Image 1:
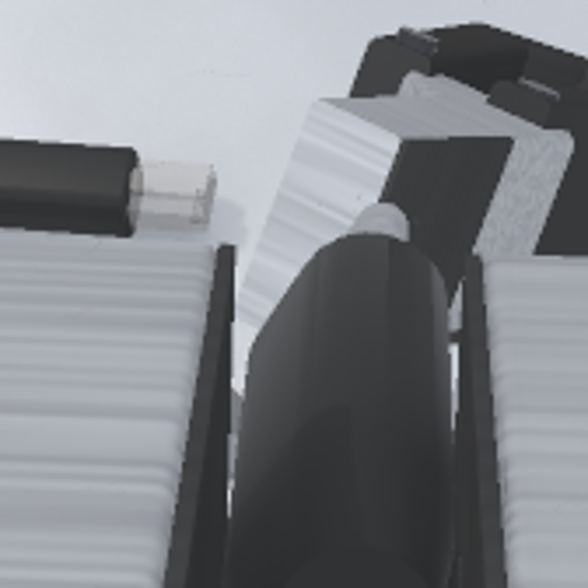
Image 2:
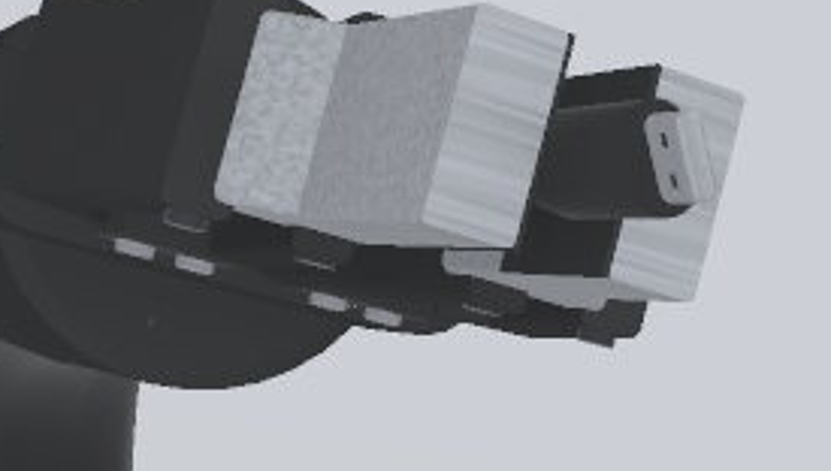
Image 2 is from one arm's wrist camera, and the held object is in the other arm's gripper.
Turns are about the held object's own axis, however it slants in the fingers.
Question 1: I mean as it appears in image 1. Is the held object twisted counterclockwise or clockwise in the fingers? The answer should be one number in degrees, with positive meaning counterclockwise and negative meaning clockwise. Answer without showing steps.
-30.5
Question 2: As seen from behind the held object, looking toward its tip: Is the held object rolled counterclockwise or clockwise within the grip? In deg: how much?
30.5 degrees clockwise
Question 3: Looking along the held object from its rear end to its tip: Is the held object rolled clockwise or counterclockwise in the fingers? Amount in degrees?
30.5 degrees clockwise
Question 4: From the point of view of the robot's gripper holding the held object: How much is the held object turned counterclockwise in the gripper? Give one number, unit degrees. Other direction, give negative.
-30.5
